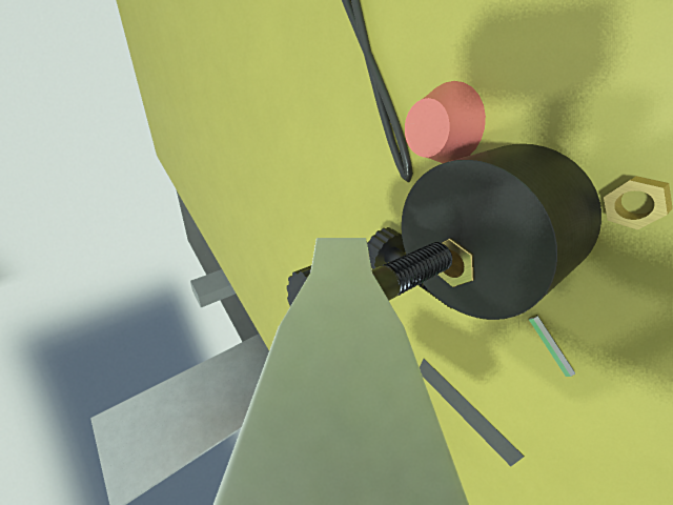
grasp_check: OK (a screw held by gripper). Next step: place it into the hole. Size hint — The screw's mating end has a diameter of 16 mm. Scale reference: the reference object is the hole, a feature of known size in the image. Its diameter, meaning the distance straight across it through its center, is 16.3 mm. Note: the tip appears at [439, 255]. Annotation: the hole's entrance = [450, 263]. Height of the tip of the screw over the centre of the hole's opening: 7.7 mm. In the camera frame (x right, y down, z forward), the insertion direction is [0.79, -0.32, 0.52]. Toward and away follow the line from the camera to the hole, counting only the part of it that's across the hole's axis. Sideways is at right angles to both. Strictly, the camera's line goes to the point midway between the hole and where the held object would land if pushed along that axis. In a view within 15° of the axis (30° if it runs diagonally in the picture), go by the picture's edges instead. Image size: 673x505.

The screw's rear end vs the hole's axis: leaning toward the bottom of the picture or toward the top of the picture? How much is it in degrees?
1° up
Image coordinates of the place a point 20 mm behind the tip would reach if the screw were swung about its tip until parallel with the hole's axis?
[414, 269]
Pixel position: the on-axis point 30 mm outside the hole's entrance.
[414, 285]
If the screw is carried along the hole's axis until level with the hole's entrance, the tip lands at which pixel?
[448, 251]
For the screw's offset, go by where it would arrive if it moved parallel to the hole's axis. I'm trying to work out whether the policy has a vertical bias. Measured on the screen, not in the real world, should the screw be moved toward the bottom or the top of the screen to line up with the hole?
Bottom
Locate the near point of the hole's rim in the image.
[461, 258]
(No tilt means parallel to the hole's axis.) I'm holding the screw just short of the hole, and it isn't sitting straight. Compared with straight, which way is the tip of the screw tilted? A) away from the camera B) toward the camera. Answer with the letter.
A
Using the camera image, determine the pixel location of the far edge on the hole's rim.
[440, 269]
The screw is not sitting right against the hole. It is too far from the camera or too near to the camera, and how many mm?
Too near to the camera, by 3.5 mm.
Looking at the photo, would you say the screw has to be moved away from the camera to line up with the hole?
Yes
